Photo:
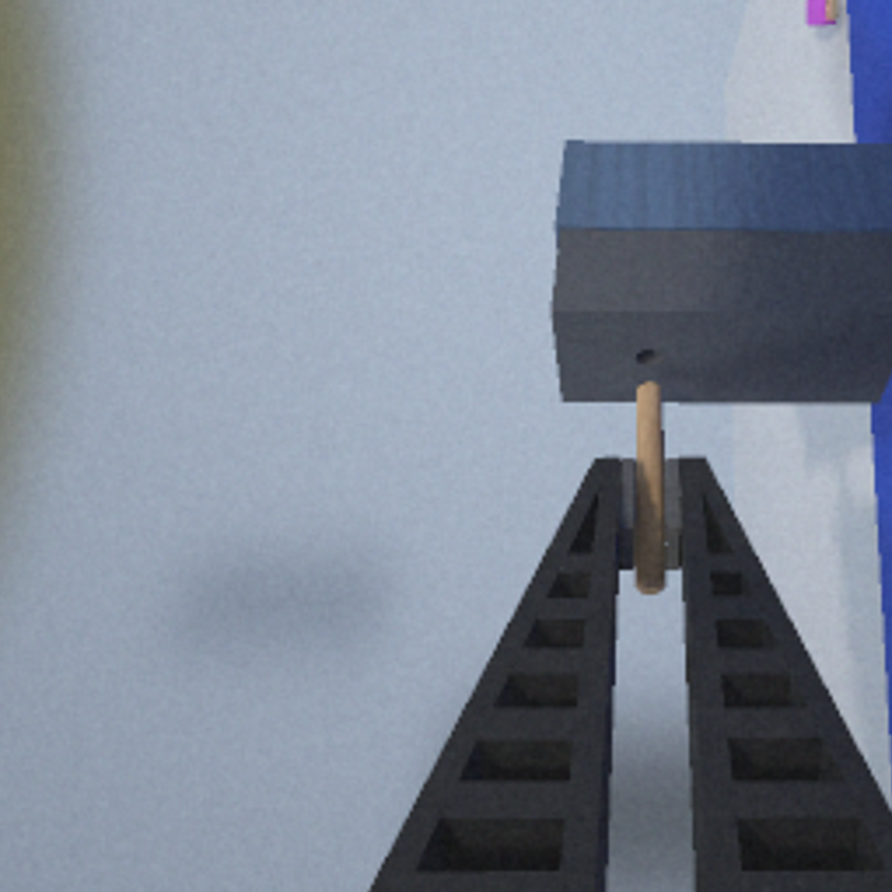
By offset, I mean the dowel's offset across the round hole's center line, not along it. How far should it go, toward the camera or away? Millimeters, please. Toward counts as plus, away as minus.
+3.6 mm

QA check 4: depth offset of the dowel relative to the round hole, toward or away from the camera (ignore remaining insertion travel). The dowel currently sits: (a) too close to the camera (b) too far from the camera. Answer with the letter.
b
